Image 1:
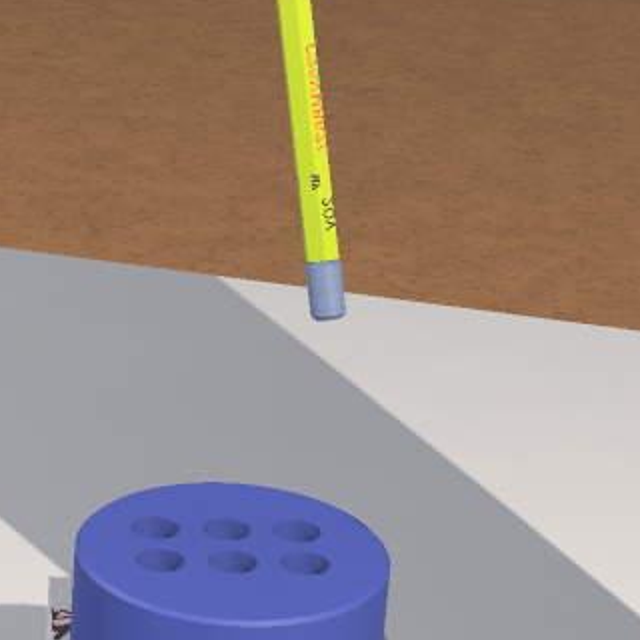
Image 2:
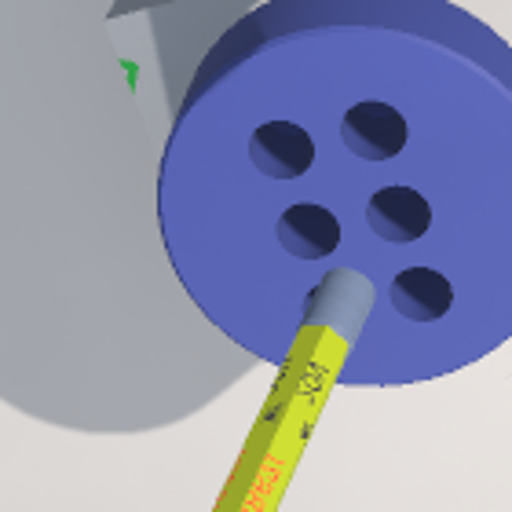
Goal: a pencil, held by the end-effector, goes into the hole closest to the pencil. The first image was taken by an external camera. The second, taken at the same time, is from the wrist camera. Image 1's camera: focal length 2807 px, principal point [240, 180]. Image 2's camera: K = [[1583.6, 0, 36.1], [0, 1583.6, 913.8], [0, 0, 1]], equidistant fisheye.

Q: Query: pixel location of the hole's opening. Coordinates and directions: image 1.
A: [305, 563]

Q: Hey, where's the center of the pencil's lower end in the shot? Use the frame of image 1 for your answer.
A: [328, 318]

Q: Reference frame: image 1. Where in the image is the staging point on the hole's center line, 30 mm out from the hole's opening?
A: [316, 438]

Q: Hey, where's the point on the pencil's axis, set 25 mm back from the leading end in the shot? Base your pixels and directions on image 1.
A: [316, 202]

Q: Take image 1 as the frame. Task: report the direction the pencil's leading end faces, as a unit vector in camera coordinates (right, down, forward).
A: [0.11, 0.99, 0.06]

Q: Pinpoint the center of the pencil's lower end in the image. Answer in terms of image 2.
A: [350, 284]

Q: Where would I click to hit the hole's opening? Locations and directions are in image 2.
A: [373, 131]

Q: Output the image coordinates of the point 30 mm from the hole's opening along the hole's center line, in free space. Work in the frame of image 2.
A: [365, 204]

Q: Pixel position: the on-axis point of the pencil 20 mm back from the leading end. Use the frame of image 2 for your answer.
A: [305, 381]

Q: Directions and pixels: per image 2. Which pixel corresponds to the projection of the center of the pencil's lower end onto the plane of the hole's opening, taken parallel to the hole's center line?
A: [370, 128]

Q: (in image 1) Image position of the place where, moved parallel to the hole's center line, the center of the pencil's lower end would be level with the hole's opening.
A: [307, 562]

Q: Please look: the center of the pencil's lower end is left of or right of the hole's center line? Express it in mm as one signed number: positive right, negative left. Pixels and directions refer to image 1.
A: 1

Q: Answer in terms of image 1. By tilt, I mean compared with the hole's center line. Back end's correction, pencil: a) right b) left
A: a

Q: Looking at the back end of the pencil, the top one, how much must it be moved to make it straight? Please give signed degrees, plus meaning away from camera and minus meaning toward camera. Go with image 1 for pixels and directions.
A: -14.8°

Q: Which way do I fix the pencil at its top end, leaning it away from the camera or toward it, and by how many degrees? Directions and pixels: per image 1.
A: Toward the camera, 14.8°

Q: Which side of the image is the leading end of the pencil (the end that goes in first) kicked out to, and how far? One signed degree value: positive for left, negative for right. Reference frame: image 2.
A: -11.6°

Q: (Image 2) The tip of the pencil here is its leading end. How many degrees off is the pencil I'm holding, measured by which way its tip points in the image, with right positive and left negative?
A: 11.6°
